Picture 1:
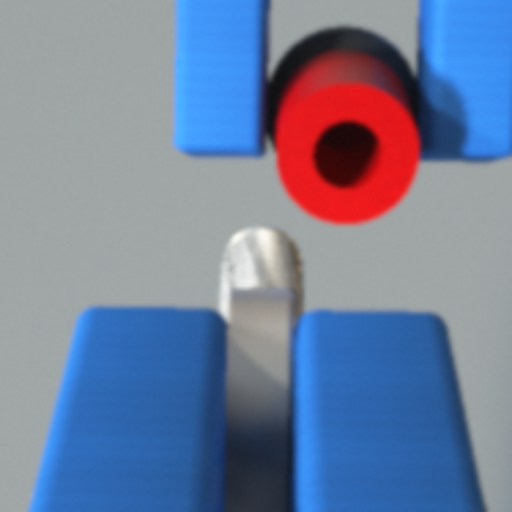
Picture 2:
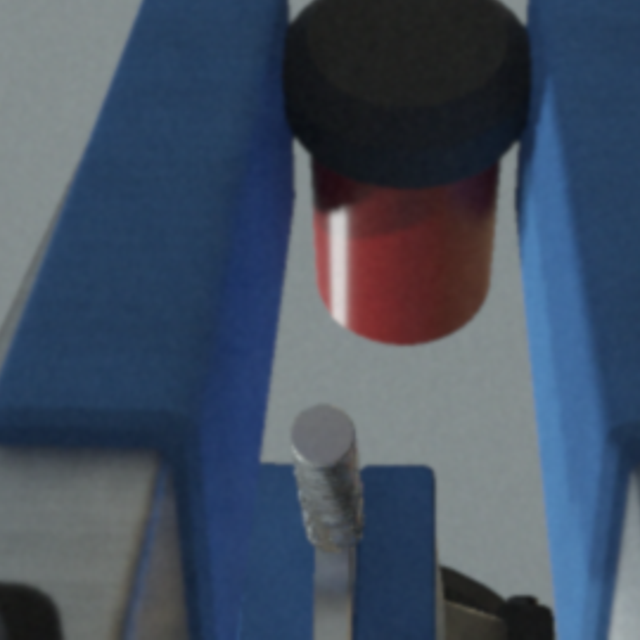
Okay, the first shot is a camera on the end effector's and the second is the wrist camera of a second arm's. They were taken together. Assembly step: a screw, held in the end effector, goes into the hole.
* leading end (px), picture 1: (262, 261)
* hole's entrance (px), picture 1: (347, 155)
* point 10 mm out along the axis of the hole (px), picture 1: (350, 182)
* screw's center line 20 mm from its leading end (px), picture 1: (260, 387)
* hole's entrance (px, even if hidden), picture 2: (403, 271)
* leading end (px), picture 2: (322, 433)
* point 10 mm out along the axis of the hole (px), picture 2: (402, 348)
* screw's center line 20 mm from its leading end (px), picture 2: (333, 516)
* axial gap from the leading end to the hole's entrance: 27 mm
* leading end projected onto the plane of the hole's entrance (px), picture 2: (311, 247)
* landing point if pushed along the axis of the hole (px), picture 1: (269, 175)

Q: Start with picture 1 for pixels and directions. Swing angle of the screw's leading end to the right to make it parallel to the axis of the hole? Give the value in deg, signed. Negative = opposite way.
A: 1

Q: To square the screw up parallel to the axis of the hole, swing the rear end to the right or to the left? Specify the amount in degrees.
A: 1 degree left

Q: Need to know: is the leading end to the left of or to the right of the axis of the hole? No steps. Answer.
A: left

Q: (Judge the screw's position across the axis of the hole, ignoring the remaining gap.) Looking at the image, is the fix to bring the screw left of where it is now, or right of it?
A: The fix is to bring it right.

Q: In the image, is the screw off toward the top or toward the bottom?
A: Bottom

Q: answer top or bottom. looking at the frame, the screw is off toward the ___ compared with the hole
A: bottom

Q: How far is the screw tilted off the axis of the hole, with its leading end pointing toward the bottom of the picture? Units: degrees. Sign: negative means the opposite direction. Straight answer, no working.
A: -7

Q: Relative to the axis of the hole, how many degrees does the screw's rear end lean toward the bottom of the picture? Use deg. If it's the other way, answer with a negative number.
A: 7

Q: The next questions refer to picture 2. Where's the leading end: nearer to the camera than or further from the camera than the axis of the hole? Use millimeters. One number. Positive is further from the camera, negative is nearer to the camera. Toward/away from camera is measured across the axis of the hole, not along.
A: 2

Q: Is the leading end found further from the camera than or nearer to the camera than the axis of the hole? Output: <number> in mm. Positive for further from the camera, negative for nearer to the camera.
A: 2

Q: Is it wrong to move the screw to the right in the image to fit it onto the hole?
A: No

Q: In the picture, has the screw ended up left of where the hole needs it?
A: Yes

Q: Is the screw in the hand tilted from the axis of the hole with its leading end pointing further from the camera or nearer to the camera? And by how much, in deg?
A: 7 degrees nearer

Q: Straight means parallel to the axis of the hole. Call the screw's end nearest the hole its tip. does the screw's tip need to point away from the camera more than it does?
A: yes
